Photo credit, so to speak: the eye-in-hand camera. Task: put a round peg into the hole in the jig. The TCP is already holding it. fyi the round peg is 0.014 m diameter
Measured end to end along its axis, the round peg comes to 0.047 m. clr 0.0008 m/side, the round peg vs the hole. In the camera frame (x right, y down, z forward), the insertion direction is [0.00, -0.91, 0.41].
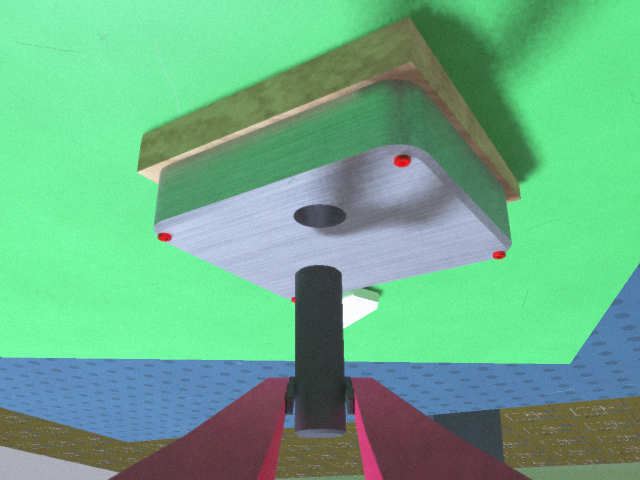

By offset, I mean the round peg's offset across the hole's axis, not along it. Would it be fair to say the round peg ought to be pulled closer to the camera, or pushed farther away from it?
pulled
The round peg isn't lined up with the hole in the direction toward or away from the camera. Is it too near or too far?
Too far
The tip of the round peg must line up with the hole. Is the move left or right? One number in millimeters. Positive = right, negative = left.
0.4
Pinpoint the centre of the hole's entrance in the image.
[319, 216]
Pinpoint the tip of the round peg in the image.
[318, 272]
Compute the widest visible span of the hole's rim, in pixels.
53 px
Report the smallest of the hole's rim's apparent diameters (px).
24 px
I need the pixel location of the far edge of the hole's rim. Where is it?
[319, 227]
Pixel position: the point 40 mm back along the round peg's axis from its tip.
[320, 408]
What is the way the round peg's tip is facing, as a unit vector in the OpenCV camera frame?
[-0.01, -0.92, 0.40]
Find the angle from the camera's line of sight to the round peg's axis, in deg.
70 degrees
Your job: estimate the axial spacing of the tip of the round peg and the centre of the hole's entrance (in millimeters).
13.5 mm
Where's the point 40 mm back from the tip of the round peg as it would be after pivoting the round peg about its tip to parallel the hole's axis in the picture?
[318, 408]
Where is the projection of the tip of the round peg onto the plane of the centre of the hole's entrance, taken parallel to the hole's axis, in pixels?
[318, 231]
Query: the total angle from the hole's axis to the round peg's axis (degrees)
1 degree
